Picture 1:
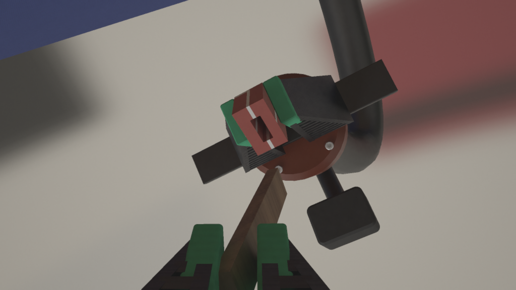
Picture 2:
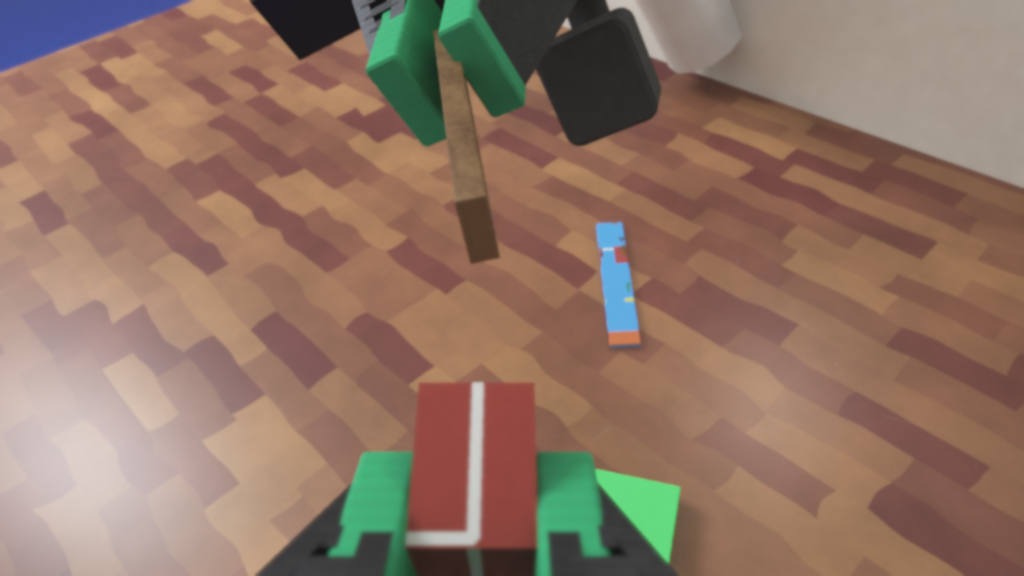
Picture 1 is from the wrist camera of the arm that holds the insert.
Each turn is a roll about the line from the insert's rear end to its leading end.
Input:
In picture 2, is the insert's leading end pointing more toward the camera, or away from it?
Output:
toward
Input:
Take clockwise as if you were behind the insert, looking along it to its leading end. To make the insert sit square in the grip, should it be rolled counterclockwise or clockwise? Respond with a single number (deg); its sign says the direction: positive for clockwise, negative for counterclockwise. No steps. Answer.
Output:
19.5
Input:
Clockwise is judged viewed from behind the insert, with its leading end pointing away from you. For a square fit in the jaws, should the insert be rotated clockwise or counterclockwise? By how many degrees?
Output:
clockwise, 19.5°
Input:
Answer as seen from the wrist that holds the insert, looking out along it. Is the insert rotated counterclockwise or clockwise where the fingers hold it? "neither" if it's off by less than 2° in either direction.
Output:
counterclockwise
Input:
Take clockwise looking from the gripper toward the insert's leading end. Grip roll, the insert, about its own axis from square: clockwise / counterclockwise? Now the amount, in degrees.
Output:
counterclockwise, 19.5°
